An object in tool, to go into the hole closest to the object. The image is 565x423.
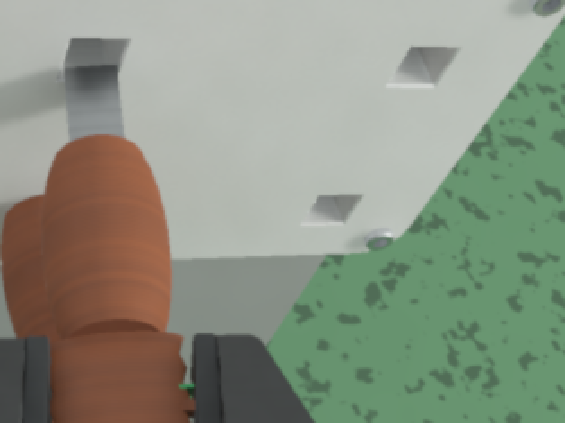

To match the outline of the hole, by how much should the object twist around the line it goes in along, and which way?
Clockwise, 16°.
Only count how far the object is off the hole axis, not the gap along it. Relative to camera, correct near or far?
Near
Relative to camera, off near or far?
Far
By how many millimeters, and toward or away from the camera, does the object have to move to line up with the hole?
2.6 mm toward the camera.
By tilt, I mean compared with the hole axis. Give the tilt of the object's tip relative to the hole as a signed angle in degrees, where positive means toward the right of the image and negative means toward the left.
+8°
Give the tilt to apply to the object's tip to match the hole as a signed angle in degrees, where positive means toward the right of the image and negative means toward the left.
-8°
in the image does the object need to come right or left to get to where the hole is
right
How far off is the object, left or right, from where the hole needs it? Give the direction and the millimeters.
0.8 mm left
